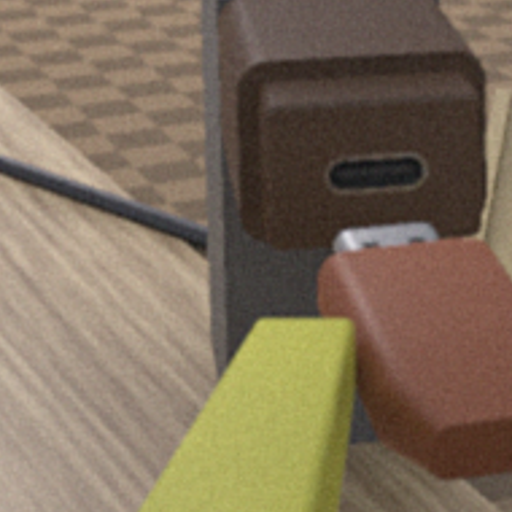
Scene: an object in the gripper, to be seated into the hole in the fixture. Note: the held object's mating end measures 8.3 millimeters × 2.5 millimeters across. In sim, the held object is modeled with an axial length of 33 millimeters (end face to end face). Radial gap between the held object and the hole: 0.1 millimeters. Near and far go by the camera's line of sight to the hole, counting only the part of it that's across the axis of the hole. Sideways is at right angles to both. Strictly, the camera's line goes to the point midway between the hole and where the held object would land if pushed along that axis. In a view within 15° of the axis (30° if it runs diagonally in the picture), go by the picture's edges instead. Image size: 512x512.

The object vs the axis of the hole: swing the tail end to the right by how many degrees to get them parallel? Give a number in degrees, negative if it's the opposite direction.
-3

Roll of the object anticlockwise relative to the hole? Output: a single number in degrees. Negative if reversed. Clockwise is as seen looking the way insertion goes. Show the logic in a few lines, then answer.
Across its tip, its midline runs from (334, 245) to (433, 234)
Matched to the hole, that would run from (334, 245) to (433, 234)
So it's rolled about 0°
Answer: 0

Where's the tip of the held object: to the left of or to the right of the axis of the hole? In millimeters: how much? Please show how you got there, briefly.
Tip at (384, 240), hole at (376, 173)
Gap along the axis ≈ 17.4 mm
Pushed straight in, it lands at (355, 172)
Its miss has a component of 18.8 px to the left
Scale that way ≈ 11.33 px/mm
Offset = 18.8 / 11.33 = 1.7 mm
Answer: Left, 1.7 mm

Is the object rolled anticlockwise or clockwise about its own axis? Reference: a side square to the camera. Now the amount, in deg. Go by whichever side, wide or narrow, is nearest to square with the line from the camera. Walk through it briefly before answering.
Across its tip, its midline runs from (334, 245) to (433, 234)
Square to the camera, that would run from (339, 266) to (428, 214)
So it's rolled about 27° clockwise
Answer: Clockwise, 27°

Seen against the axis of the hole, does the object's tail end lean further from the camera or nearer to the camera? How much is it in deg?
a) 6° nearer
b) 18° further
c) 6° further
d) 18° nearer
c

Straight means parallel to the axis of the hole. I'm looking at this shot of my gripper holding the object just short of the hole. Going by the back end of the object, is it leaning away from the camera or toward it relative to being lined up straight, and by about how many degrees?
Away from the camera, 6°

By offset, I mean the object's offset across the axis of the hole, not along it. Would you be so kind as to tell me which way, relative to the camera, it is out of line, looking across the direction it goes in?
Toward the camera

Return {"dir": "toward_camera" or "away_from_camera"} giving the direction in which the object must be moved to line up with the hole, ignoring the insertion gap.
{"dir": "away_from_camera"}

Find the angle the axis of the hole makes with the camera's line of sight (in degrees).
20°

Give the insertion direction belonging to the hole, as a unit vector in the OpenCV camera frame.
[-0.20, -0.17, 0.96]

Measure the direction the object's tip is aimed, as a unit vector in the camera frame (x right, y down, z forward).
[-0.28, -0.25, 0.93]

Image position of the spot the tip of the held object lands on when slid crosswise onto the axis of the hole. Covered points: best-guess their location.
(407, 240)

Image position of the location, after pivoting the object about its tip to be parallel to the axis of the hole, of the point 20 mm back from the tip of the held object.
(425, 337)

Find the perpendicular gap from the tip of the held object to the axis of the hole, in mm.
1.9 mm
